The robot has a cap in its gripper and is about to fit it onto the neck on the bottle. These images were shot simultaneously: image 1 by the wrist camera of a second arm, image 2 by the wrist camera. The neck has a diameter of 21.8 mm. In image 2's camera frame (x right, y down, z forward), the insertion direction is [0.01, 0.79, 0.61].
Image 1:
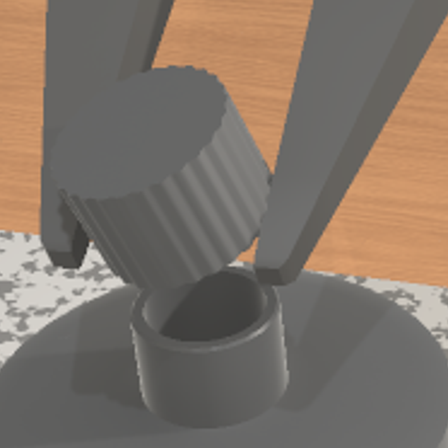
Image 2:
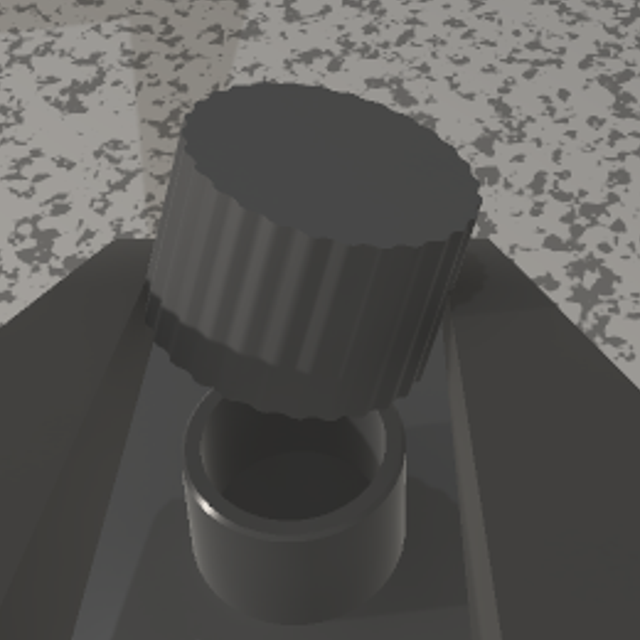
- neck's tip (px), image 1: [205, 305]
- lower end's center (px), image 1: [191, 221]
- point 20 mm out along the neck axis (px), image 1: [189, 188]
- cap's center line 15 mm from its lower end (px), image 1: [145, 143]
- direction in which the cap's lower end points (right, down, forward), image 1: [0.32, 0.67, 0.67]
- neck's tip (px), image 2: [293, 440]
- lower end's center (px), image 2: [286, 320]
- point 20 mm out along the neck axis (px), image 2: [284, 297]
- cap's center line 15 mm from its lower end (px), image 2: [327, 181]
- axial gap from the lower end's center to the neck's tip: 15 mm
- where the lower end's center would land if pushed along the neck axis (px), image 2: [293, 429]
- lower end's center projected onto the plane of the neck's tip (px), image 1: [202, 310]
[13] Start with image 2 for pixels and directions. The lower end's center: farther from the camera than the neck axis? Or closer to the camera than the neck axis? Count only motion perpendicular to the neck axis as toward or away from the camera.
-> farther
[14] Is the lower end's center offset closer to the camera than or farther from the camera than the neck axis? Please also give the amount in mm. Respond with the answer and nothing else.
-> farther, 1 mm
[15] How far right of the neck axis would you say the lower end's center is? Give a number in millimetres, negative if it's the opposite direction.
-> 0
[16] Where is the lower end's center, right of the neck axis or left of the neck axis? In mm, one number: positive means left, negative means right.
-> 0
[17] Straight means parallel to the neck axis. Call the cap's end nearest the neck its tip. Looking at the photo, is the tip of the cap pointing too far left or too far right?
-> It's pointing too far left.
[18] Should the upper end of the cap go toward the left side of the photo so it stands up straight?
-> Yes
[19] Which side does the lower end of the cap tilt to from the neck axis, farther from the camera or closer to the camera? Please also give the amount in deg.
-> closer, 11 degrees
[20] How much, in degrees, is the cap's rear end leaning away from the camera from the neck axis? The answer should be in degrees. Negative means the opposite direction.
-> 11
